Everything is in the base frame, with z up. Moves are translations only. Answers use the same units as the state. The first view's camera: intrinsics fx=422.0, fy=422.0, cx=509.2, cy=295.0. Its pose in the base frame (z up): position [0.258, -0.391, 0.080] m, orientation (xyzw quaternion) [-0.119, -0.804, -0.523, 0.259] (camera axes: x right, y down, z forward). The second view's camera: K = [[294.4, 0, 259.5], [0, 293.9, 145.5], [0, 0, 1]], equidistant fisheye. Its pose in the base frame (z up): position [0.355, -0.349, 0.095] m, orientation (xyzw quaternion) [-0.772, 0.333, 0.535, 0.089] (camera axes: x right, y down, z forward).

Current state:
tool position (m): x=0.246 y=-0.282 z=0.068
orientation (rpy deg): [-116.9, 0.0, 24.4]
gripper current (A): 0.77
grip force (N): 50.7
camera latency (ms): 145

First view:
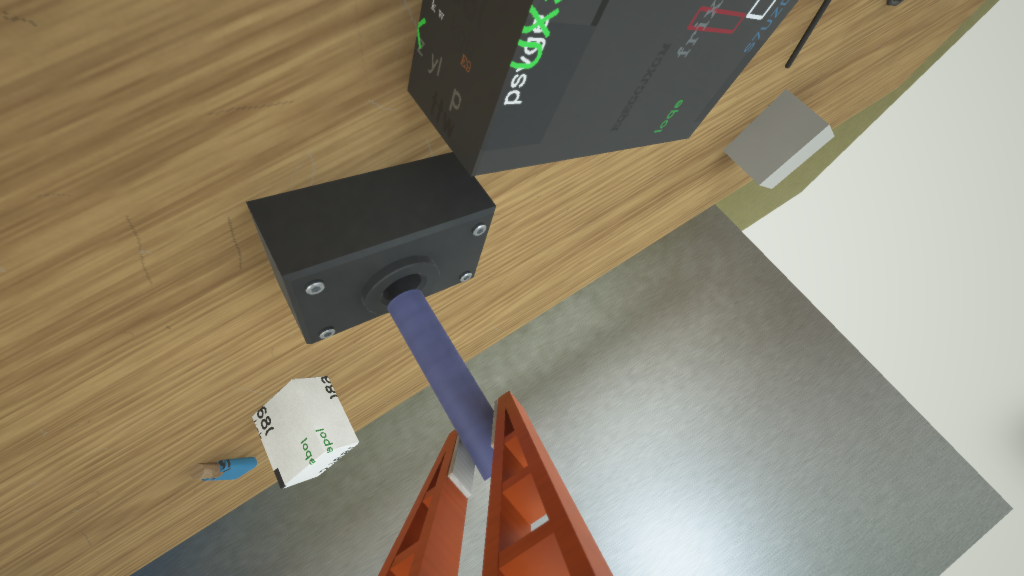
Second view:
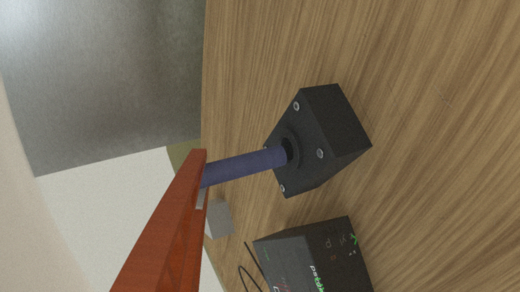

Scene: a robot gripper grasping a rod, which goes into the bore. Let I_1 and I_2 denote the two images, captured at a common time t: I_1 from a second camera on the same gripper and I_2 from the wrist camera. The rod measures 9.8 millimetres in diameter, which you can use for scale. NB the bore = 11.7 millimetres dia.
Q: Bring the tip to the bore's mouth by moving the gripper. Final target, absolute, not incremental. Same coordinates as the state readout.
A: x=0.244 y=-0.279 z=0.063
